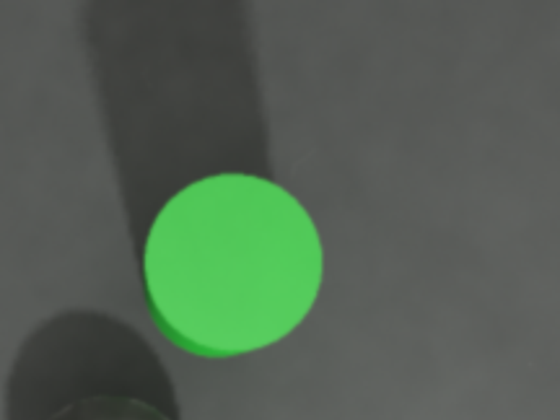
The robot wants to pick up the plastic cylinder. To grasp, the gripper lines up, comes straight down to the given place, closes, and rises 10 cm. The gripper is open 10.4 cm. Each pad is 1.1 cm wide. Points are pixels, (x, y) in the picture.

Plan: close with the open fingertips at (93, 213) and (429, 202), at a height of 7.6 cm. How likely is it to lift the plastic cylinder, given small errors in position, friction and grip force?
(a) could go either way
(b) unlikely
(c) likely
a
